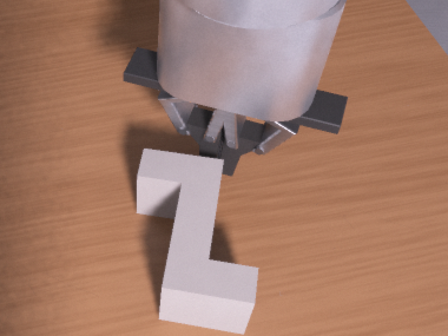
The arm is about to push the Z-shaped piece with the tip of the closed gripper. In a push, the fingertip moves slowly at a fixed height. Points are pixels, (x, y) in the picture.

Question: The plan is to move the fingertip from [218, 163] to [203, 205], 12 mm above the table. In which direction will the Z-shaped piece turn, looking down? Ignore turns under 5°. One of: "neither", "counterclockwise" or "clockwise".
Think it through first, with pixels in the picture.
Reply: In the picture, it goes mostly down.
The center of mass is at [191, 237]. Projected to the push's height, it's at [191, 243].
The push's line passes through the center of mass.
Pushing down, through the center of mass, slides it with almost no turn.
Answer: neither
